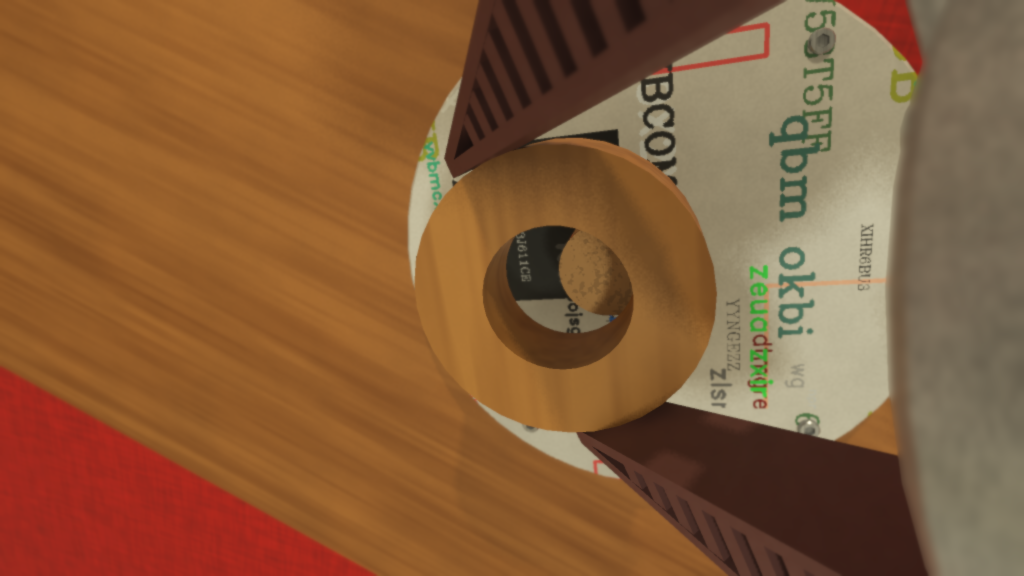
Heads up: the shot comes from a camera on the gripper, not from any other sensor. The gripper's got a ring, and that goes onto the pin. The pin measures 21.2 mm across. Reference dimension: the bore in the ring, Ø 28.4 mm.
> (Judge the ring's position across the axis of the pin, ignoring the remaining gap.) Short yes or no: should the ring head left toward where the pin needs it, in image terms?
No
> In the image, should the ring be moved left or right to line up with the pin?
Right
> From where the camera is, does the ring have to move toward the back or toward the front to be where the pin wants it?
front
